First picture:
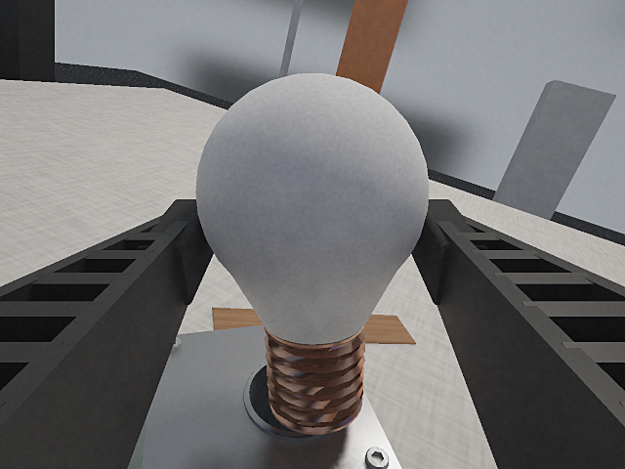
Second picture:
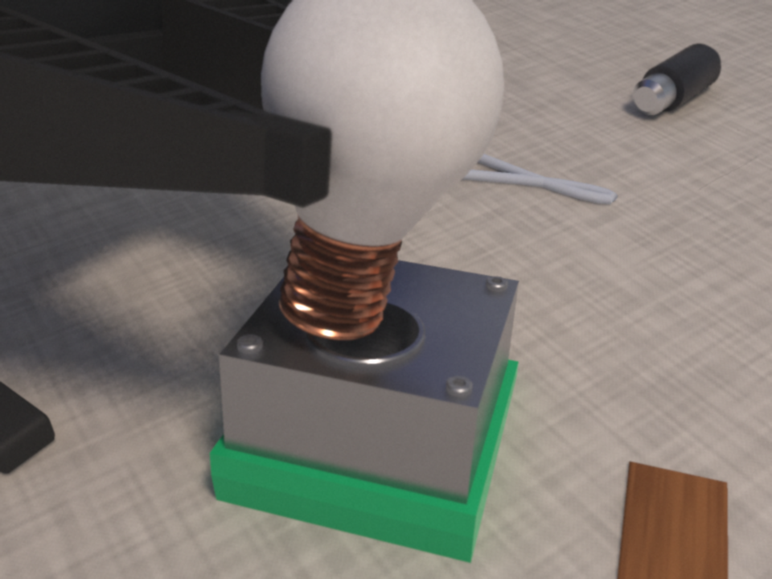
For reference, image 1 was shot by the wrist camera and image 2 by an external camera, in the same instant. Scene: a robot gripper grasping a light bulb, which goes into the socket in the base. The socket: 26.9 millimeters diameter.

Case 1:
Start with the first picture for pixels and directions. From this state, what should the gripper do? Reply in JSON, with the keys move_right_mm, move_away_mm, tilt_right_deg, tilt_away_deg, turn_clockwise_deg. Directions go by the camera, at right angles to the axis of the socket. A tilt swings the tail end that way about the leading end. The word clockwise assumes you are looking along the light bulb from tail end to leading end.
{"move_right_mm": -6.0, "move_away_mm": 6.5, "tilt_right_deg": 7, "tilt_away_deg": -9, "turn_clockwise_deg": 0}
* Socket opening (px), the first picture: (295, 390)
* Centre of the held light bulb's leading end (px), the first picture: (316, 400)
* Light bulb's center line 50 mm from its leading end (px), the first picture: (312, 223)
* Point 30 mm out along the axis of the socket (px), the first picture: (303, 307)
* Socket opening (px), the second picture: (365, 327)
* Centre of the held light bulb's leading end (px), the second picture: (329, 312)
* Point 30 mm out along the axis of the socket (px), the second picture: (369, 216)
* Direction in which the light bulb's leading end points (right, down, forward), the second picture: [-0.23, 0.85, 0.48]
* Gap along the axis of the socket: 4.5 mm
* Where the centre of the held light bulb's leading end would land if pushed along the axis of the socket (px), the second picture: (329, 327)
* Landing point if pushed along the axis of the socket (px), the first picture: (314, 412)

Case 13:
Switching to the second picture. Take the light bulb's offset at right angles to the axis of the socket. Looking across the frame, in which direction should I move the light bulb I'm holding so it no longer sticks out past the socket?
To the right.

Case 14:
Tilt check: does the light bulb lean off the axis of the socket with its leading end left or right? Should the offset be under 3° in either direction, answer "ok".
Left

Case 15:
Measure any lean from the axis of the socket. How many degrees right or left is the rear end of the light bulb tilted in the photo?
11° right.
